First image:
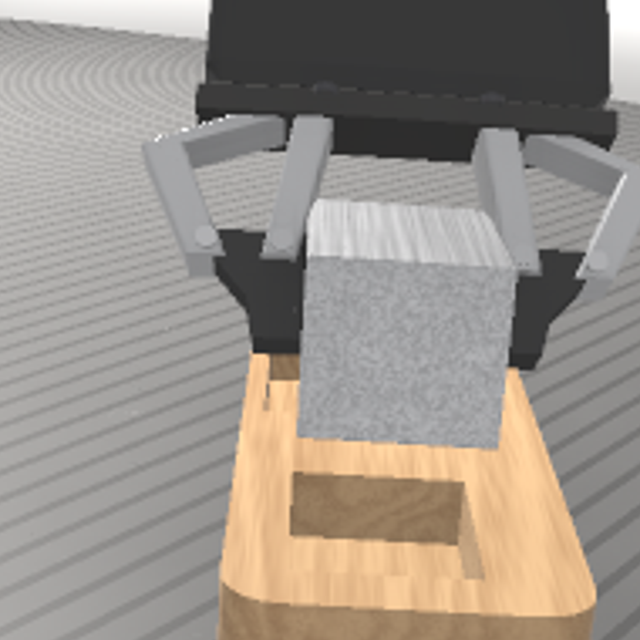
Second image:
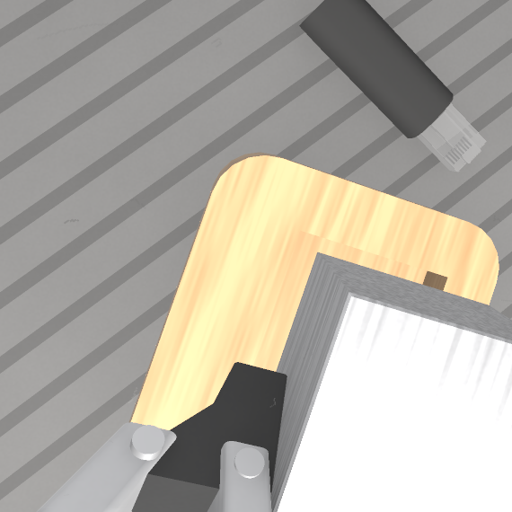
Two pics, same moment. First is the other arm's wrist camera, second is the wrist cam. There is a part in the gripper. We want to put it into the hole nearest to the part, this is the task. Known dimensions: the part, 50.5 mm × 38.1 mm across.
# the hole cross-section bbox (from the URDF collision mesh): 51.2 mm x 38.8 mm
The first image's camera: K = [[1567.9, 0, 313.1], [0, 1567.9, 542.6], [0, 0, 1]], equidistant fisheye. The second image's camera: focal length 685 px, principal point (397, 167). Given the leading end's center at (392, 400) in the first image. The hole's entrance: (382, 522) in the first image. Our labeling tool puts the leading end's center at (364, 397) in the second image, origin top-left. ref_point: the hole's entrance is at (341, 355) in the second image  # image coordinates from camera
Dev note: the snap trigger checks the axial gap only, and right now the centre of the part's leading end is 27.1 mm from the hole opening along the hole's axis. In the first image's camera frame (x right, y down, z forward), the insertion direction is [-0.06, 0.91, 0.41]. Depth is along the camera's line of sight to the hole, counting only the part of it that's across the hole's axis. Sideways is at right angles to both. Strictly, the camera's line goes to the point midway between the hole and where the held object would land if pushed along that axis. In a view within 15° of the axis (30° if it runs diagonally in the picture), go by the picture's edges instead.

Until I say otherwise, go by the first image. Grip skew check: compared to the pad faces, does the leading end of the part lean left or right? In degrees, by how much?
0 degrees

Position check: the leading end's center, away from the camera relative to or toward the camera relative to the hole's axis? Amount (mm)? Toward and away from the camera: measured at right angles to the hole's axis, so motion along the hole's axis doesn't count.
0 mm

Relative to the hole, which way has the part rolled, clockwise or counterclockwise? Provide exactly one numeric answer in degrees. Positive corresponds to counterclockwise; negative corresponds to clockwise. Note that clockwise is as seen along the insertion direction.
0

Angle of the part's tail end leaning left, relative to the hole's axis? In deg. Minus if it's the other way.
0

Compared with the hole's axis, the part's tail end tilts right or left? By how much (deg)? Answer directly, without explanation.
0 degrees
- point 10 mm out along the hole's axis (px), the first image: (386, 478)
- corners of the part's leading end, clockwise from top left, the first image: (302, 357), (472, 368), (495, 449), (298, 437)
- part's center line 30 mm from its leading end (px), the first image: (404, 256)
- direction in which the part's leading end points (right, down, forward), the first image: [-0.06, 0.91, 0.41]
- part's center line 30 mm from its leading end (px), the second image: (402, 468)
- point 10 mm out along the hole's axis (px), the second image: (349, 369)
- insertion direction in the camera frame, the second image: [-0.25, -0.05, 0.97]
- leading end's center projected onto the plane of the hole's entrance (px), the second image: (341, 355)
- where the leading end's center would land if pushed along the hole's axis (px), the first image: (382, 522)
